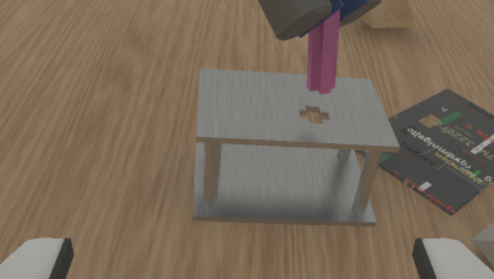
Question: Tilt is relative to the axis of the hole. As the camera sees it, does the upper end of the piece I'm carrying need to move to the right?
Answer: Yes
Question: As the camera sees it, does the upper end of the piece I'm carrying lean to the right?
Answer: No
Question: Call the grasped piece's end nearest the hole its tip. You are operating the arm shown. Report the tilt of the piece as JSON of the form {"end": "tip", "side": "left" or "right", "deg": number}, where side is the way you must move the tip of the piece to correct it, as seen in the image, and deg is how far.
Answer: {"end": "tip", "side": "left", "deg": 6}
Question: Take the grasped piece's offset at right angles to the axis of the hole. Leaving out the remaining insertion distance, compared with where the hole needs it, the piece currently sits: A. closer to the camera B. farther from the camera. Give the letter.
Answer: A
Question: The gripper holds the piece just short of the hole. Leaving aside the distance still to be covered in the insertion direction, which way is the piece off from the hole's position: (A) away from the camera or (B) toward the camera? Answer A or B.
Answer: B
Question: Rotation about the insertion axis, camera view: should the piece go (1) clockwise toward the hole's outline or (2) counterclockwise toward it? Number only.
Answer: 1
